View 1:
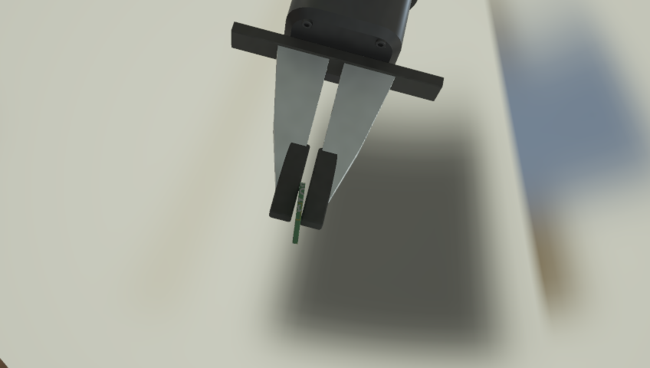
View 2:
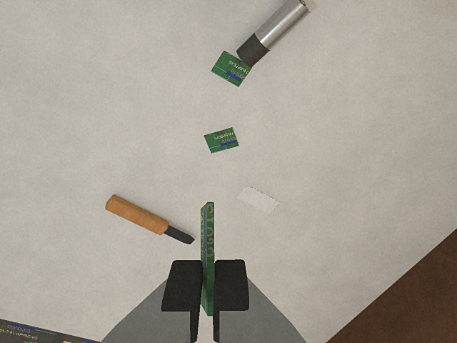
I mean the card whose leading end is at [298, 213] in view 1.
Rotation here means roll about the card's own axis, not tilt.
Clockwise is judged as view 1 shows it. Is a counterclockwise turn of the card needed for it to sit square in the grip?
No
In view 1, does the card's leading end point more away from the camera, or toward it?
Toward
